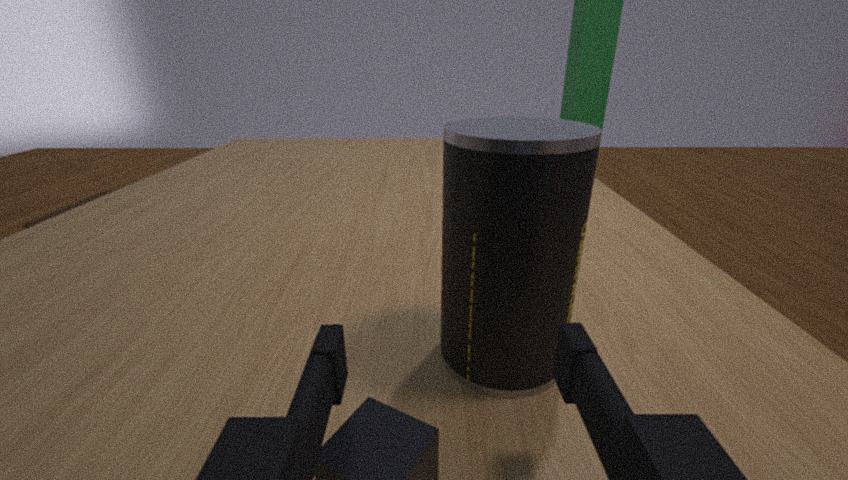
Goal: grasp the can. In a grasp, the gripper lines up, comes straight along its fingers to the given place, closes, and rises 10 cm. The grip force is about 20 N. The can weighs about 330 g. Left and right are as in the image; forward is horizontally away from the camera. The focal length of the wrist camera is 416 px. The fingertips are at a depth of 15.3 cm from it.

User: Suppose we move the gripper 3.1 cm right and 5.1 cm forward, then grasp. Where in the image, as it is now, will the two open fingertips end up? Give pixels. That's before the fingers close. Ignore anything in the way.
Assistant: [429, 280] and [589, 279]

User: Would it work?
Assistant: Yes

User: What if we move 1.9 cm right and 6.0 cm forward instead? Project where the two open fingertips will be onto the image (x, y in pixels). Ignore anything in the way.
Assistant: [404, 272] and [558, 271]

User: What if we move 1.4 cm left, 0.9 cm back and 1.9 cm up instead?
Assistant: [294, 320] and [528, 319]

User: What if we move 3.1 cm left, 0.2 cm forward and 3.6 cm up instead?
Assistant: [247, 260] and [475, 259]

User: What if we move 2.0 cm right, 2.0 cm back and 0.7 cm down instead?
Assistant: [396, 408] and [629, 406]

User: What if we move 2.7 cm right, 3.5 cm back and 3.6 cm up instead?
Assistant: [418, 327] and [719, 325]

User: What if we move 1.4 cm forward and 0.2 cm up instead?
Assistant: [351, 323] and [545, 322]

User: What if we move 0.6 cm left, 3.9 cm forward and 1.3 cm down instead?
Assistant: [349, 319] and [514, 318]
